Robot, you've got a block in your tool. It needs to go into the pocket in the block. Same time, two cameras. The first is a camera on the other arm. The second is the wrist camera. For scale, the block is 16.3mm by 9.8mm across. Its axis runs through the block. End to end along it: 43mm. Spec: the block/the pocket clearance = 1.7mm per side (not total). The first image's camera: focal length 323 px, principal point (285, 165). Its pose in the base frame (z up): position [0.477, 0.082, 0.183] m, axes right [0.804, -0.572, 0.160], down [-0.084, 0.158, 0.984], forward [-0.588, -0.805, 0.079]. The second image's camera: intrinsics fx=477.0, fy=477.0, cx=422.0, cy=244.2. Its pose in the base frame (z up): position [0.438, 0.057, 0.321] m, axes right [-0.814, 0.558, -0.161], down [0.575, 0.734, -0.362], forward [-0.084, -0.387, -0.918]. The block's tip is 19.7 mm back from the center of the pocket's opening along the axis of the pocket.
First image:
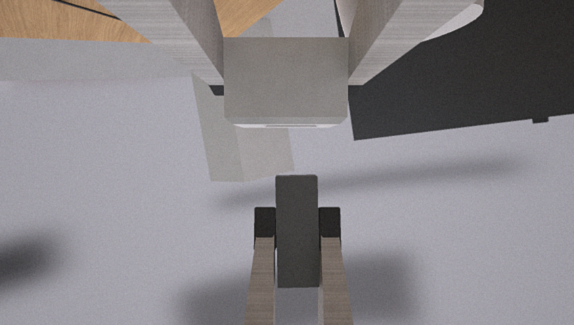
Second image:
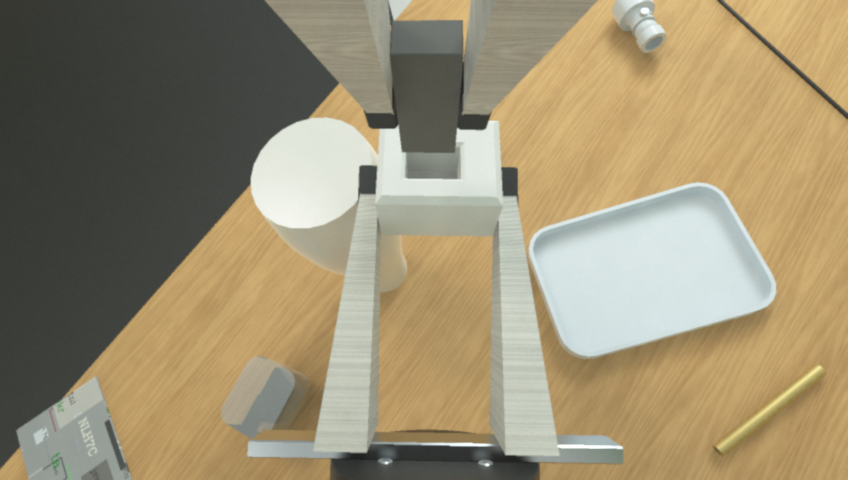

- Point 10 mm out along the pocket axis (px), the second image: (433, 144)
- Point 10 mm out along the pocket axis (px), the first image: (291, 150)
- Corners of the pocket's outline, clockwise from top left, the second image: (405, 144), (460, 145), (461, 177), (404, 176)
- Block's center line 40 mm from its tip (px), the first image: (297, 275)
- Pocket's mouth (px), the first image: (291, 125)
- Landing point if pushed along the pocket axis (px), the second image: (427, 171)
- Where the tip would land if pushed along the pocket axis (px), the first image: (296, 125)
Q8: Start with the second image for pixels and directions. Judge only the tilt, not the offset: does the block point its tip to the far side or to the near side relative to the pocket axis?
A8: Far side
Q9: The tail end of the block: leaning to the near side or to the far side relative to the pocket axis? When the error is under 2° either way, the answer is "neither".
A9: Near side
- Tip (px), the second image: (428, 139)
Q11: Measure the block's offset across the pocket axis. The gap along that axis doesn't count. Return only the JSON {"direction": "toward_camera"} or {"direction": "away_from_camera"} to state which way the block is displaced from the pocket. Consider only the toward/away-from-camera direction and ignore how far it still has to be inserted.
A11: {"direction": "toward_camera"}
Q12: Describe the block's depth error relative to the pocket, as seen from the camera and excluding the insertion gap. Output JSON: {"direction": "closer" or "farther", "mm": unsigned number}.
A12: {"direction": "closer", "mm": 4.3}
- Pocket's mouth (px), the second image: (433, 160)
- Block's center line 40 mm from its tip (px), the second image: (426, 47)
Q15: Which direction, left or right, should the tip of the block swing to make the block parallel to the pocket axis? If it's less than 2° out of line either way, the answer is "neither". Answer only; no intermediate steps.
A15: neither
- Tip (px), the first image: (296, 175)
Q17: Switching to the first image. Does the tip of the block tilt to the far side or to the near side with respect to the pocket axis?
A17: Far side
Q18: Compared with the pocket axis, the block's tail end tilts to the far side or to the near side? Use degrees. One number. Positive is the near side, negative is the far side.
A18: 3
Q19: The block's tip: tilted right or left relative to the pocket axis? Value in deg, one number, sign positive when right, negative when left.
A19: -1
